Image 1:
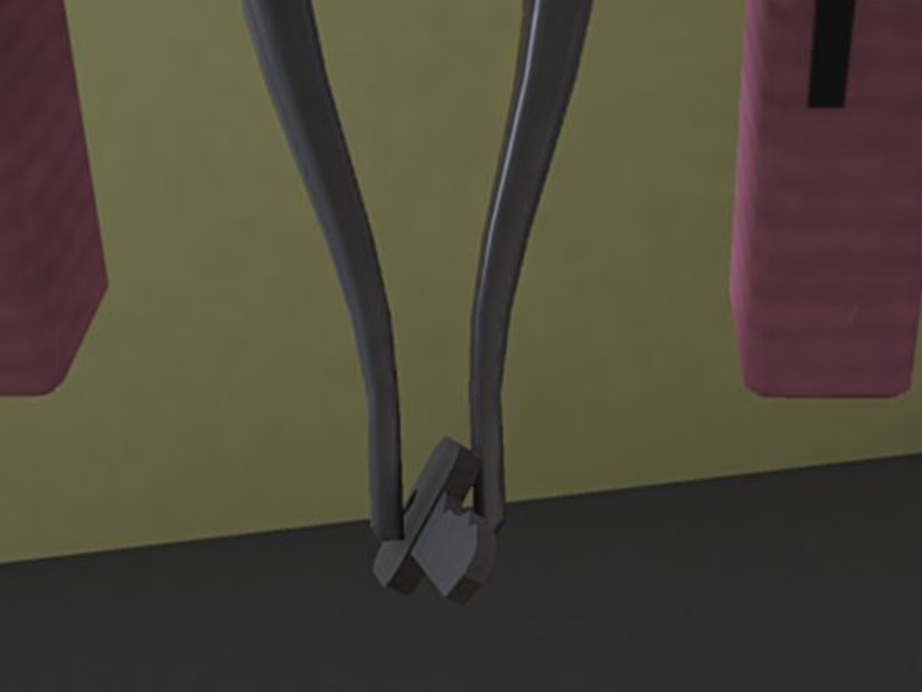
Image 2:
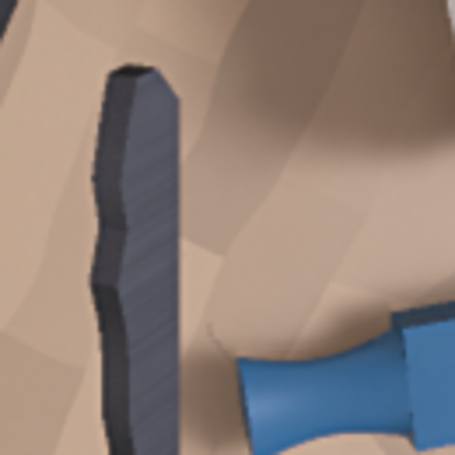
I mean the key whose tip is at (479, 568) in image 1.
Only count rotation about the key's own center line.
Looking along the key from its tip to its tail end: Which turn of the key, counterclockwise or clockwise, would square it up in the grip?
counterclockwise

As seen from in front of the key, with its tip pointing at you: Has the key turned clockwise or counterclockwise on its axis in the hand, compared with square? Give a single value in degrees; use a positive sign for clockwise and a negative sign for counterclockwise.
30

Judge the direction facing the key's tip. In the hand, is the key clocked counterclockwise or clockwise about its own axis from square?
clockwise
